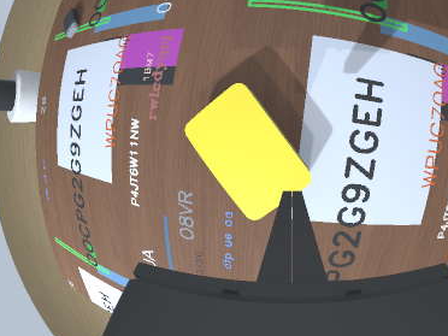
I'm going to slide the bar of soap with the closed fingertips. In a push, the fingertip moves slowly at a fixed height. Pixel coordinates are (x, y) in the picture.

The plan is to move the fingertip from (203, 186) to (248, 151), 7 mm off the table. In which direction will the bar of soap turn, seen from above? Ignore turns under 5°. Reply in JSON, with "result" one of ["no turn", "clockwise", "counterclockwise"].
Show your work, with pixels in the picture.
In the picture, it goes mostly right.
The center of mass is at (248, 151).
The push's line passes through the center of mass.
Pushing right, through the center of mass, slides it with almost no turn.
Answer: {"result": "no turn"}
